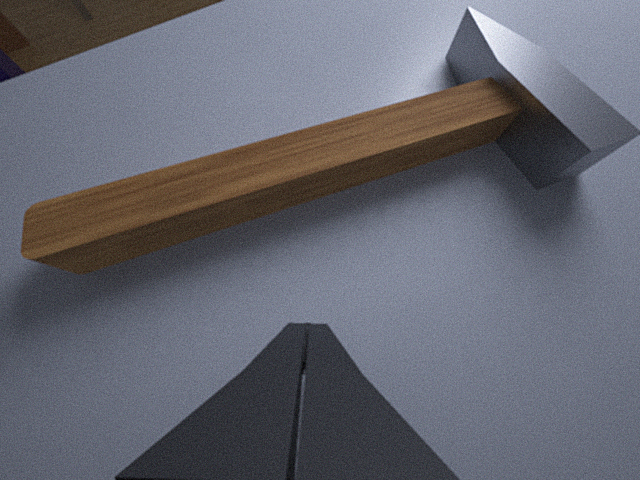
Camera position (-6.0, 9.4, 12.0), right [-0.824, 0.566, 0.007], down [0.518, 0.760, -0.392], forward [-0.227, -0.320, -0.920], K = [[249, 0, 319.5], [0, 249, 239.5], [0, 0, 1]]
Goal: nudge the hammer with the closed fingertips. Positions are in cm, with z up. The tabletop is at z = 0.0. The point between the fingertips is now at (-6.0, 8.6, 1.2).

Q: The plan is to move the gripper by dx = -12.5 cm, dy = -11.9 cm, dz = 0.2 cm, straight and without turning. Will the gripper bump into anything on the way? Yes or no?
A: Yes

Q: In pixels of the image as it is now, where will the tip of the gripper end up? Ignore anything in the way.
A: (366, 61)
